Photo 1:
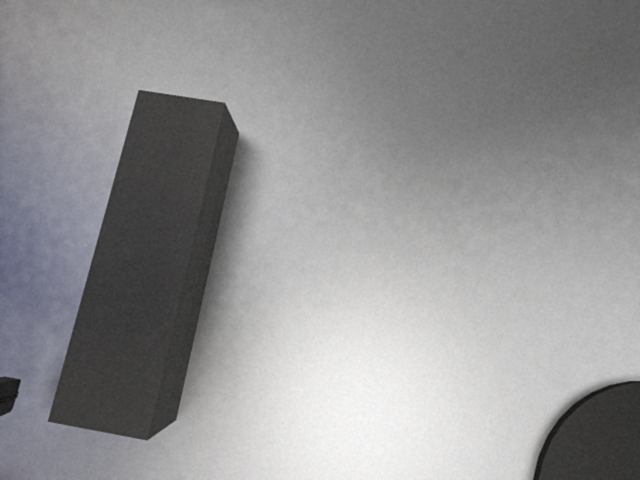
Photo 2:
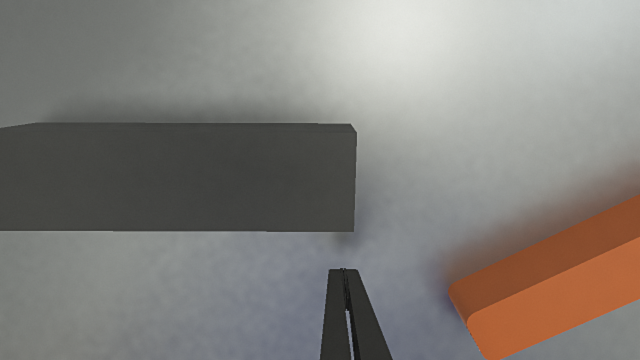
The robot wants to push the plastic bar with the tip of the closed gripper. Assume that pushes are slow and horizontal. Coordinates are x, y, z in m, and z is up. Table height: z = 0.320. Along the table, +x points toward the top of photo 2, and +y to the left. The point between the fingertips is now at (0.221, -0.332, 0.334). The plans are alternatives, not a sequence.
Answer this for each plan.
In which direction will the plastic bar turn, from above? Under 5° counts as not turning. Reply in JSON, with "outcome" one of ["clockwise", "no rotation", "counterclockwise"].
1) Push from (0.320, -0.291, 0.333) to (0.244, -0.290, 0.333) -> {"outcome": "clockwise"}
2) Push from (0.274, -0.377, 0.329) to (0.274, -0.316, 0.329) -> {"outcome": "no rotation"}
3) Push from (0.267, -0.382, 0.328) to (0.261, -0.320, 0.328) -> {"outcome": "no rotation"}
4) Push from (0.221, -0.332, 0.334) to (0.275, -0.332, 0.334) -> {"outcome": "counterclockwise"}
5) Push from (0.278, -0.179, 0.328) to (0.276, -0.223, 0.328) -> {"outcome": "no rotation"}
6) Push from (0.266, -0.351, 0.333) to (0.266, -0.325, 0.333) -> {"outcome": "no rotation"}
